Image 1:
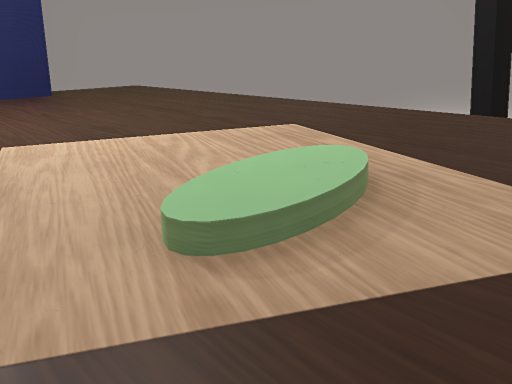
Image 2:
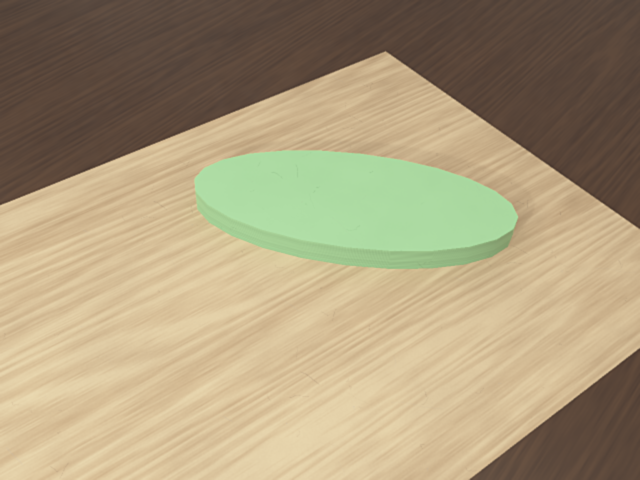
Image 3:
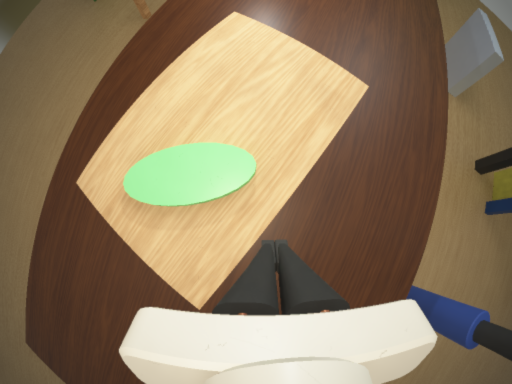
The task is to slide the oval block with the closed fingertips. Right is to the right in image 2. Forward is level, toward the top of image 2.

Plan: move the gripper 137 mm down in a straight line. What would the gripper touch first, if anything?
Nothing
